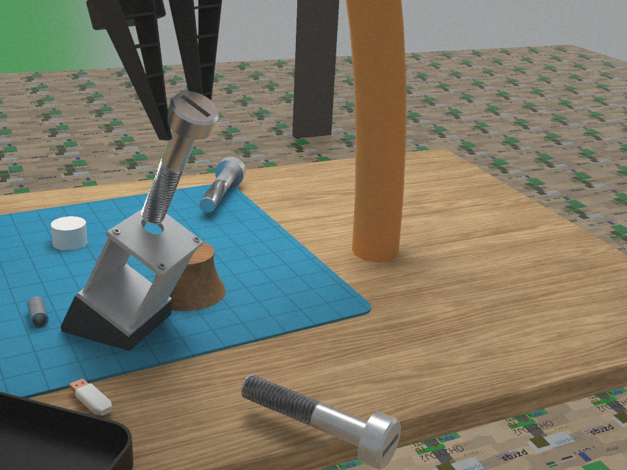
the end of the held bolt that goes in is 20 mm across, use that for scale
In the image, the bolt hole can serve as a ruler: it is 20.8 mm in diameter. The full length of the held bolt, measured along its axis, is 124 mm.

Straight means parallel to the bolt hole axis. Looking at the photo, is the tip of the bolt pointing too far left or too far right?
It's pointing too far right.

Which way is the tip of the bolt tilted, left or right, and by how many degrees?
Right, 4 degrees

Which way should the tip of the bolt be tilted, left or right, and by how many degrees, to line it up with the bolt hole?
Left, 4 degrees

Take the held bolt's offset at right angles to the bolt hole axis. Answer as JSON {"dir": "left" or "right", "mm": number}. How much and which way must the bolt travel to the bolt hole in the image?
{"dir": "right", "mm": 4}

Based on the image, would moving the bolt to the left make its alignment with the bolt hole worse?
Yes

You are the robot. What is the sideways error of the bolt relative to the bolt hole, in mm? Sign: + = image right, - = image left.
-4 mm

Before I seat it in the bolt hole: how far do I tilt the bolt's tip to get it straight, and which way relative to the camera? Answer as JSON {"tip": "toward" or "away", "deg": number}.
{"tip": "toward", "deg": 8}

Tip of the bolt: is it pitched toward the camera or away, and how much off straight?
Away, 8°
